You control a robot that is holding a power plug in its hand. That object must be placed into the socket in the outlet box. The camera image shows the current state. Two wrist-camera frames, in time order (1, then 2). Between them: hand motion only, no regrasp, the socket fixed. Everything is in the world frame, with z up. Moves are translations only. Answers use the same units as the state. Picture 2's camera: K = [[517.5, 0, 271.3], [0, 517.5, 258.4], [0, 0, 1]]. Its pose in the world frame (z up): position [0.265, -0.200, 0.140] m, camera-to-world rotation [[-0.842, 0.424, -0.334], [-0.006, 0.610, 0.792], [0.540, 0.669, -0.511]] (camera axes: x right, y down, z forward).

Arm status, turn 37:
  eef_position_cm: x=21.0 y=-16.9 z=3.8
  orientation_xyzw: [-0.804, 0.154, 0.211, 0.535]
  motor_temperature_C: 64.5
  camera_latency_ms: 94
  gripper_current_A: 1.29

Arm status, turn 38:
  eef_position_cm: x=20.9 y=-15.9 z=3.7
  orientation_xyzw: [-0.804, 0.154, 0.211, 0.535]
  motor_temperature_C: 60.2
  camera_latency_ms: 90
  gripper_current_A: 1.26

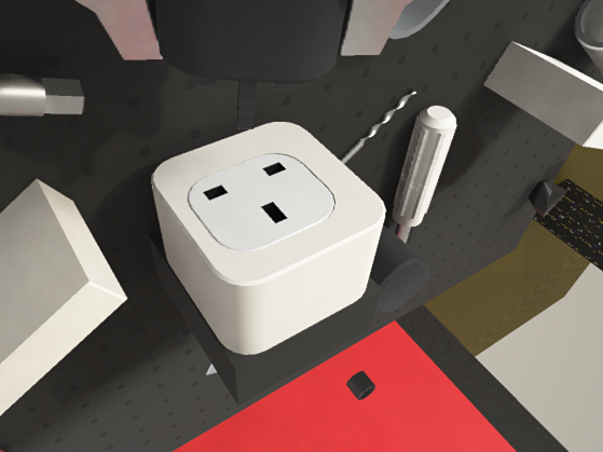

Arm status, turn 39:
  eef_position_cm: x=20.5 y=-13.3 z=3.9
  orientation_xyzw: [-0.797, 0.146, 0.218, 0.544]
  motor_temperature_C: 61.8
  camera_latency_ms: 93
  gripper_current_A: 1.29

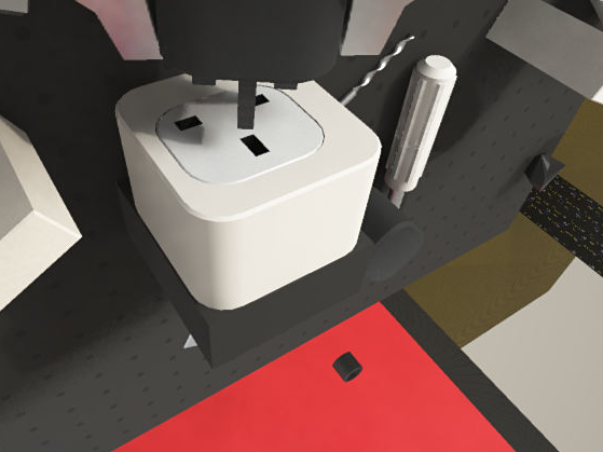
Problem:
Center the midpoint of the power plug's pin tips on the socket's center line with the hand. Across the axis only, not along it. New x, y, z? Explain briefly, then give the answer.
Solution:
Now at x=20.5 y=-13.3 z=3.9
Move by x=0.1 y=0.0 z=-0.1
x: 20.5 + 0.1 = 20.6
y: -13.3 + 0.0 = -13.3
z: 3.9 - 0.1 = 3.8
Final answer: x=20.6 y=-13.3 z=3.8

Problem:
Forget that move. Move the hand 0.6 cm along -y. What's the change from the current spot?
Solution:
x=0.0 y=-0.6 z=0.0
